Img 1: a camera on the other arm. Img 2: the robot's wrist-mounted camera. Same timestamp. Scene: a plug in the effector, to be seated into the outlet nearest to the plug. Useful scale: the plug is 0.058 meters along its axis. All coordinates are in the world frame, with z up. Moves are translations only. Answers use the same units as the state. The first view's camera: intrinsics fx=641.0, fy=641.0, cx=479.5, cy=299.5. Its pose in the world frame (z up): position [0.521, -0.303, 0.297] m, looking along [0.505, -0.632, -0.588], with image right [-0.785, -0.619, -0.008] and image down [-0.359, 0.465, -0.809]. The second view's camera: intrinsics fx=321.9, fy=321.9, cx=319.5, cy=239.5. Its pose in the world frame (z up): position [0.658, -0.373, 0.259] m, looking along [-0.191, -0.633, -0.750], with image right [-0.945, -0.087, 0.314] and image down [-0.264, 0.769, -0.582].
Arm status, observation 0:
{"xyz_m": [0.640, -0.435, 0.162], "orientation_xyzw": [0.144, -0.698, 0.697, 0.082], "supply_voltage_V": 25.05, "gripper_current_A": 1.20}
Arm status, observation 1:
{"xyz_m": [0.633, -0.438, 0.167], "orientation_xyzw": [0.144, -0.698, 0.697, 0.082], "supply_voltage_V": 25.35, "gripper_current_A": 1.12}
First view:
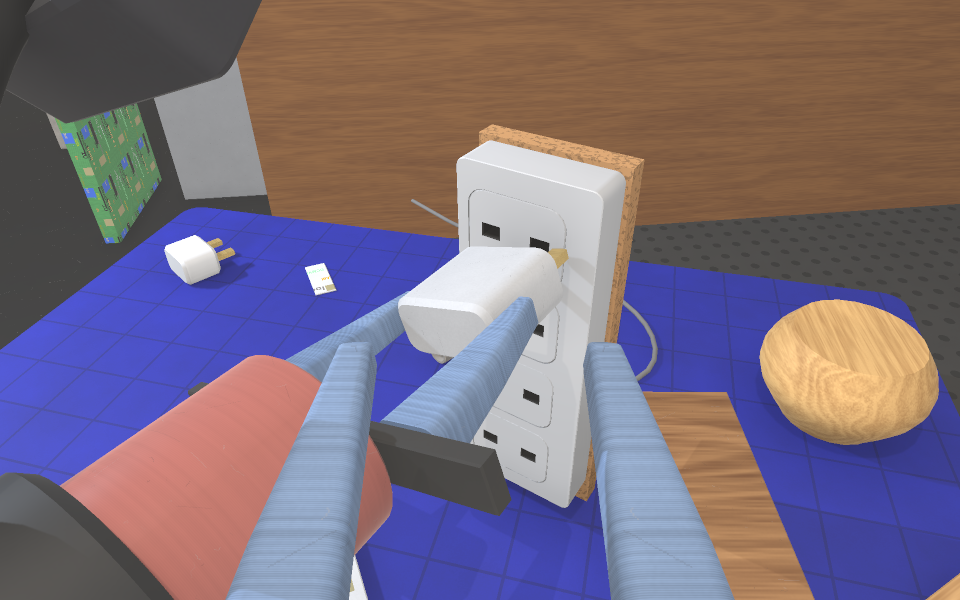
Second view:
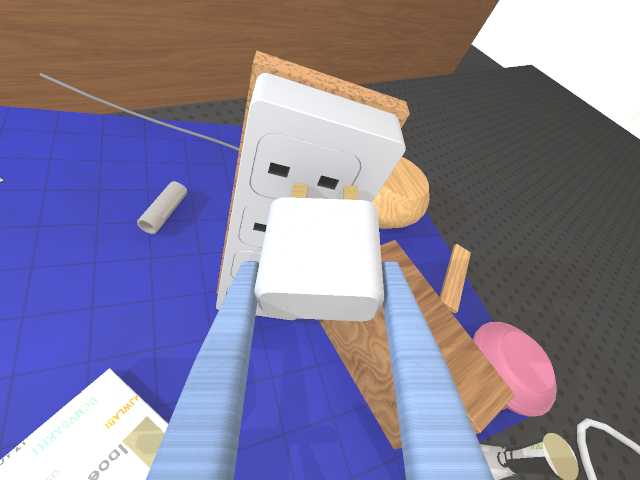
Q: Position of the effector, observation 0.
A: [0.640, -0.435, 0.162]

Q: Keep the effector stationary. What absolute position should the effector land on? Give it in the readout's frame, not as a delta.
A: [0.633, -0.438, 0.167]
